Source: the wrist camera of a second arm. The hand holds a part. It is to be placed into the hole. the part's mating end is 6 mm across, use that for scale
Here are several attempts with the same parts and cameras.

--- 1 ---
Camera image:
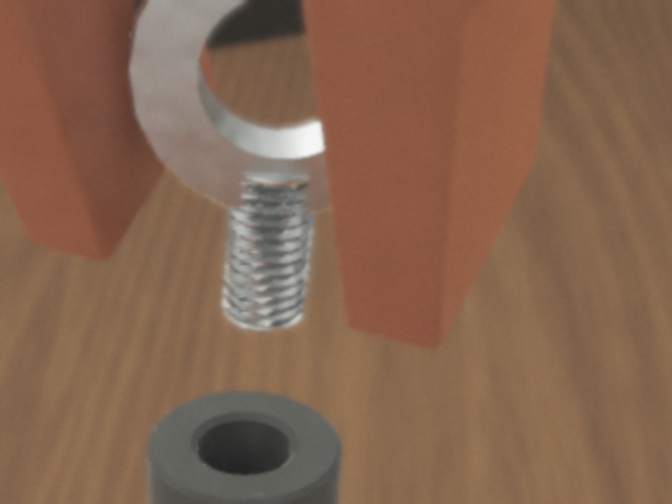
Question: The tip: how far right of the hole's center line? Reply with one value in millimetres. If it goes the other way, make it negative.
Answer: 1.2
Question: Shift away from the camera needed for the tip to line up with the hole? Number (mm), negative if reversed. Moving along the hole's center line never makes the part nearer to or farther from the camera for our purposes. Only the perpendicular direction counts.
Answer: -2.3
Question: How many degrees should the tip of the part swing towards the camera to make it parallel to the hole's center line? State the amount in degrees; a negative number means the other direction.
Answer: 4
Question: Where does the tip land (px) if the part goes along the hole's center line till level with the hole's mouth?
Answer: (260, 424)
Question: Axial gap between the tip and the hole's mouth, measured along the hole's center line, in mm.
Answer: 10.0 mm

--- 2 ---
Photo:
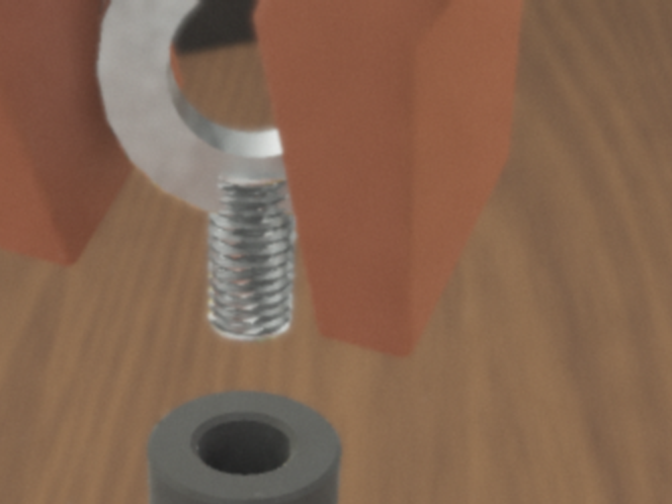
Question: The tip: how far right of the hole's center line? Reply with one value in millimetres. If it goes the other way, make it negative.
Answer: 0.3
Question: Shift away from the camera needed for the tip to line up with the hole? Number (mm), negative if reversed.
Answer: 0.2
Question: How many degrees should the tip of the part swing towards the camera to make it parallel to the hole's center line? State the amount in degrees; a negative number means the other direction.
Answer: 0
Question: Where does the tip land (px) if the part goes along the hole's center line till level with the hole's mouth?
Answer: (248, 443)
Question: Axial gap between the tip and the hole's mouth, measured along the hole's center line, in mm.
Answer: 10.5 mm

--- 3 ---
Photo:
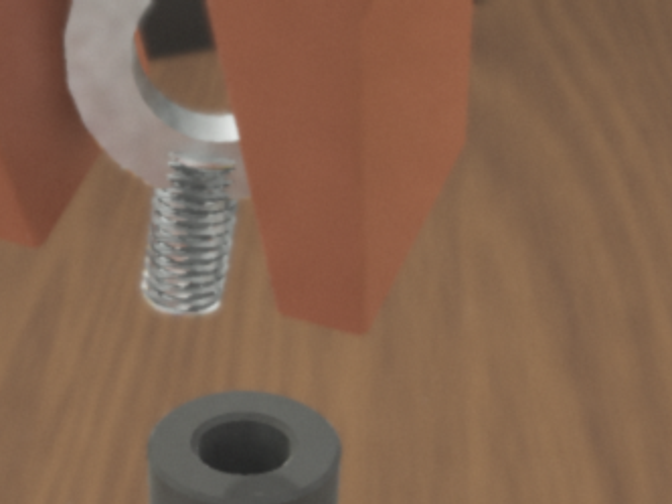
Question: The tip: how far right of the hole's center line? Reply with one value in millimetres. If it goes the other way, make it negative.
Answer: -4.6
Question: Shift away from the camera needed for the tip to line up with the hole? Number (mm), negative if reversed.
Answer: -3.7
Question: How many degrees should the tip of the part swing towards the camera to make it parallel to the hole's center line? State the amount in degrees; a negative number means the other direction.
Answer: 2
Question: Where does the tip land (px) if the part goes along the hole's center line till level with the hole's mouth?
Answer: (183, 414)
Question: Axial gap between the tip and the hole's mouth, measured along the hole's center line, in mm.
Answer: 10.4 mm

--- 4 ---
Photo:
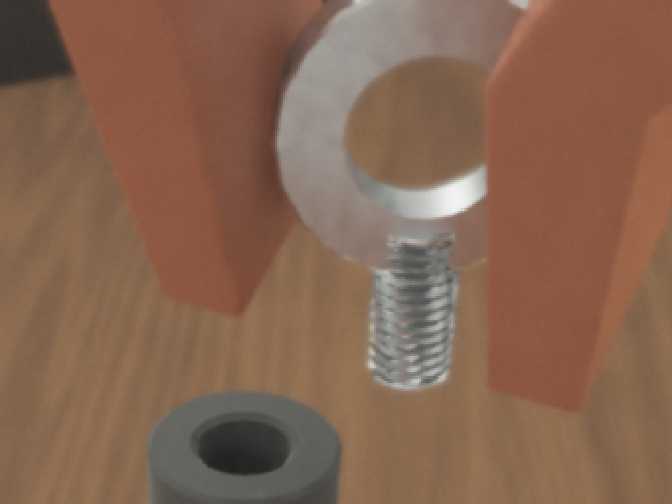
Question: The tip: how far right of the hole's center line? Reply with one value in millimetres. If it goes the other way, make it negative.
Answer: 11.8
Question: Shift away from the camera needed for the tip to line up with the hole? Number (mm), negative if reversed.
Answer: -1.4
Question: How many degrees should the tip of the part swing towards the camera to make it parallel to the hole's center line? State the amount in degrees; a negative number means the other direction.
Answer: 1
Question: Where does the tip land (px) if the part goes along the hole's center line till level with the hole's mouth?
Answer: (401, 439)
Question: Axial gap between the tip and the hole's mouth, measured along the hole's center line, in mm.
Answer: 6.2 mm

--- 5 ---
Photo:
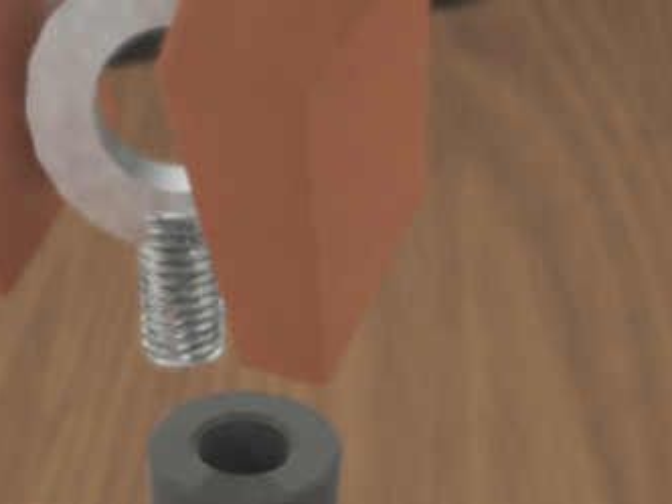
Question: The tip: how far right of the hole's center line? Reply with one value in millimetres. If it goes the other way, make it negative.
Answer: -4.5
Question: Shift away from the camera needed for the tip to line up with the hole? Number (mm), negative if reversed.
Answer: -1.4
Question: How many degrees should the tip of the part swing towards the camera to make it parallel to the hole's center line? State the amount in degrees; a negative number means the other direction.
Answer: 0
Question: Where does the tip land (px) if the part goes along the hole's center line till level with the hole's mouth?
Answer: (184, 431)
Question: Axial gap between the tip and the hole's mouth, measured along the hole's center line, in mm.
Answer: 7.4 mm

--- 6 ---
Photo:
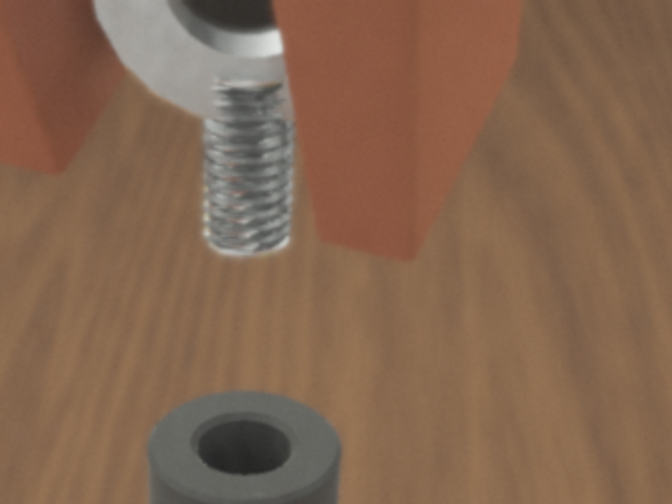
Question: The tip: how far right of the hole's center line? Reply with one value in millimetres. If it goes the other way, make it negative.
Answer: 0.0
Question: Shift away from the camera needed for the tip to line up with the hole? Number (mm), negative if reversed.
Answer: 0.0
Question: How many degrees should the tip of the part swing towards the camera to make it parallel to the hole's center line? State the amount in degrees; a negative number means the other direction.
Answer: 0
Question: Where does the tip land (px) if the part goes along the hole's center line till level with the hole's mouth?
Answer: (244, 442)
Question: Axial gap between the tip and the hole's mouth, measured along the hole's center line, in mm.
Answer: 16.9 mm

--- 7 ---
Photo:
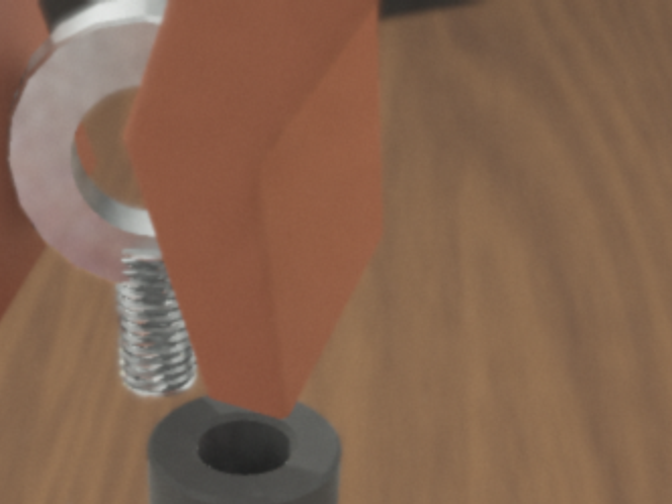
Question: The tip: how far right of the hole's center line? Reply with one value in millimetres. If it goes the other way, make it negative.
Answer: -6.5
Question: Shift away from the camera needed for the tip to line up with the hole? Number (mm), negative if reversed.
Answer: -6.3
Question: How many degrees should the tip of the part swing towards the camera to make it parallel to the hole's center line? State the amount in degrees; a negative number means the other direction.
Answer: 0
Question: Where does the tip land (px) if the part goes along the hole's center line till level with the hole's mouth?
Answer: (159, 396)
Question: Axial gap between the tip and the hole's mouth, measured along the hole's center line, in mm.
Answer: 1.7 mm

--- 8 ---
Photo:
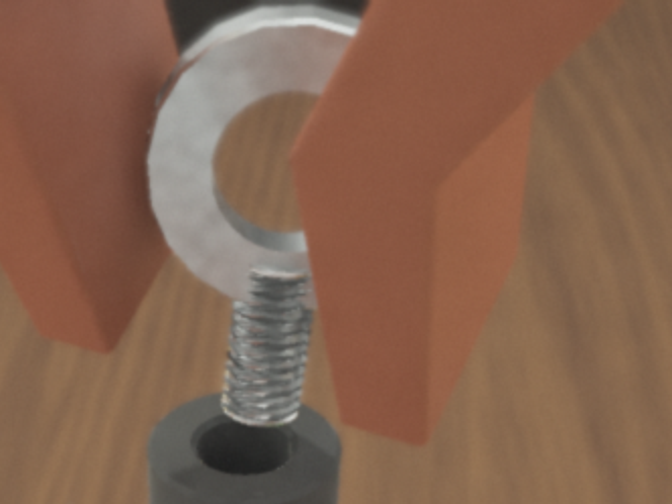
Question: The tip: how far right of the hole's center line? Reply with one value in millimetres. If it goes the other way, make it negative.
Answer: 1.1
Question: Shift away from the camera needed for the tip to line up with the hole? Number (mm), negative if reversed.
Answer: -0.9
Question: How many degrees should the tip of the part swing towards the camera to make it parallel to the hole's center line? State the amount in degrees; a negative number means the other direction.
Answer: -7
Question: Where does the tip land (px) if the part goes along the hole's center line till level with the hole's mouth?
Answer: (259, 435)
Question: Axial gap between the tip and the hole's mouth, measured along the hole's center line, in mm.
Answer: 2.4 mm
